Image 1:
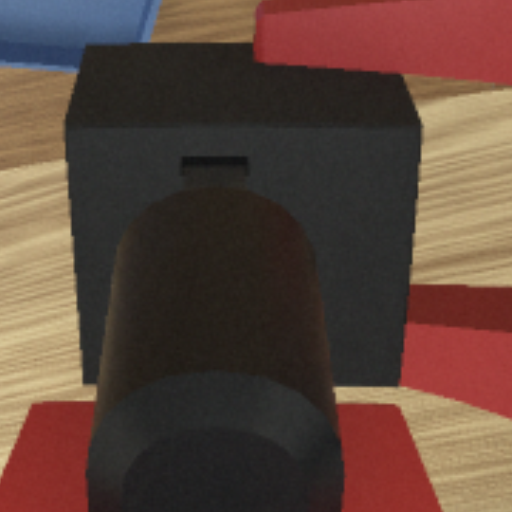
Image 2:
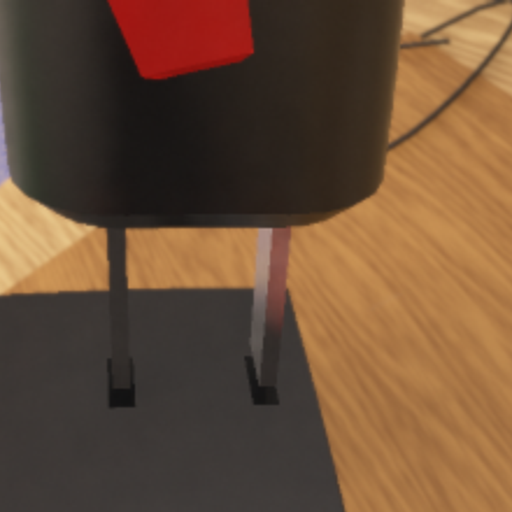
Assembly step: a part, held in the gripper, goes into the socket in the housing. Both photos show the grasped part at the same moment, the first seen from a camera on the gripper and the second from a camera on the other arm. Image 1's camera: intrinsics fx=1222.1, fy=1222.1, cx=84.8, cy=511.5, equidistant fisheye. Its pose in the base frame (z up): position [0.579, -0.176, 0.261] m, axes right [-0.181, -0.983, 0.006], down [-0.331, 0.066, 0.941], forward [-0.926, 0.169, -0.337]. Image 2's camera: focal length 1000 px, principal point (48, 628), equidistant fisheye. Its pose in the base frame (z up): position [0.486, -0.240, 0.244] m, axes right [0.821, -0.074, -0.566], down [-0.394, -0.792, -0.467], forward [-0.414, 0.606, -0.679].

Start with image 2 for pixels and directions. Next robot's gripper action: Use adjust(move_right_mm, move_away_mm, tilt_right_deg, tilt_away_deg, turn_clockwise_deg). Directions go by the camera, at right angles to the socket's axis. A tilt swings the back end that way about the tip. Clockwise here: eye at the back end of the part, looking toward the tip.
adjust(0.0, 0.0, 0, 0, 0)
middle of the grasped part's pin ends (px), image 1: (215, 226)
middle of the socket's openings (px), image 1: (215, 220)
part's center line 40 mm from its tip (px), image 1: (215, 456)
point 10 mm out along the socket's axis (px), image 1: (215, 264)
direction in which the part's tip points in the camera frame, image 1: [0.09, -0.64, 0.76]
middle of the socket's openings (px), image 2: (191, 380)
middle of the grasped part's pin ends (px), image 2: (191, 368)
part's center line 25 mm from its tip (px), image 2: (197, 109)
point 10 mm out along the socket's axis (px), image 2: (194, 288)
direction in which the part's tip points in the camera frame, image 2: [0.07, 0.60, 0.80]
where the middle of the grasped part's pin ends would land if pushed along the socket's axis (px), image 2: (191, 380)
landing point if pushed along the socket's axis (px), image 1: (215, 220)
